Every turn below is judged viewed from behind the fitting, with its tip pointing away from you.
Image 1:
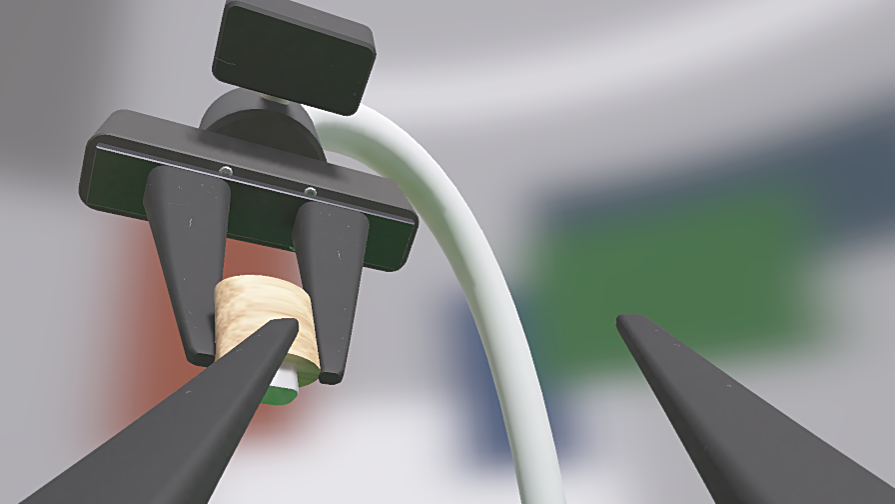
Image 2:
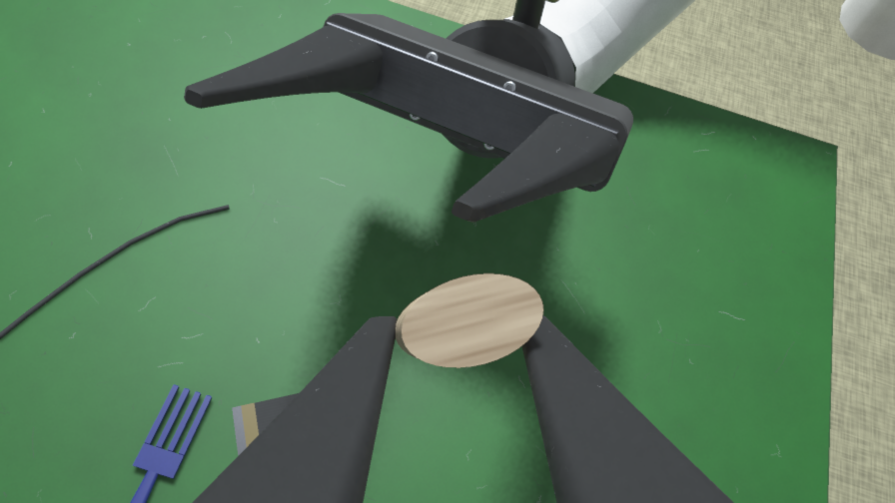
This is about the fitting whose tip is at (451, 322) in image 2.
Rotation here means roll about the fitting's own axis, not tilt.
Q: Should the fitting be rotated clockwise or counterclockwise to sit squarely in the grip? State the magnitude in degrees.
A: 13 deg clockwise
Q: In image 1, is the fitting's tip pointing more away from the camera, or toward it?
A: Toward
